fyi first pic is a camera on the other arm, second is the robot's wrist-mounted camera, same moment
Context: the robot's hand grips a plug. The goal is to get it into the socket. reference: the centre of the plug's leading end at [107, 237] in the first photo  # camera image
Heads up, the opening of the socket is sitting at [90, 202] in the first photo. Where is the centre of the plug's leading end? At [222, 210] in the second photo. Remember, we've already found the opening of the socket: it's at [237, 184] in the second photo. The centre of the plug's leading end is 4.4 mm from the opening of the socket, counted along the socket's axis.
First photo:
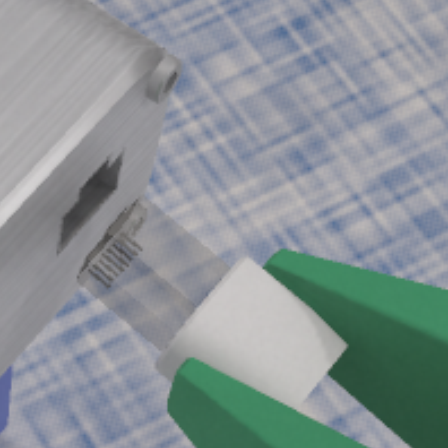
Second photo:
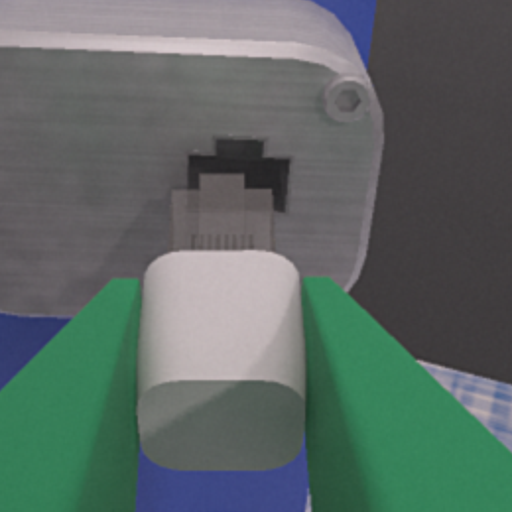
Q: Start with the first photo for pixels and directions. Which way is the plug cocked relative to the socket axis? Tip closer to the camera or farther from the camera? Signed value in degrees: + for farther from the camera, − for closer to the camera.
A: -8

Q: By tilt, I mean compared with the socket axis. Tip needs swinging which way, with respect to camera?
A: Away from the camera.

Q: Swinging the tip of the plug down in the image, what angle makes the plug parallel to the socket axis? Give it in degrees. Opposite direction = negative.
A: 5

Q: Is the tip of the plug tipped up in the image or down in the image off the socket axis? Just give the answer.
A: Up

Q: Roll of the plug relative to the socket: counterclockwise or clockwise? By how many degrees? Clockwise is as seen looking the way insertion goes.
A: Counterclockwise, 3°
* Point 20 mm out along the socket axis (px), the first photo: [217, 287]
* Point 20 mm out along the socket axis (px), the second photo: [241, 270]
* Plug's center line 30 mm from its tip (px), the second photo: [221, 408]
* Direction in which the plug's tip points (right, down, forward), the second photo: [0.01, -0.67, 0.74]
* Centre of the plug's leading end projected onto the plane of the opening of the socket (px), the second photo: [221, 193]
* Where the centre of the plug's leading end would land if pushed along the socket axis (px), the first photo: [80, 219]
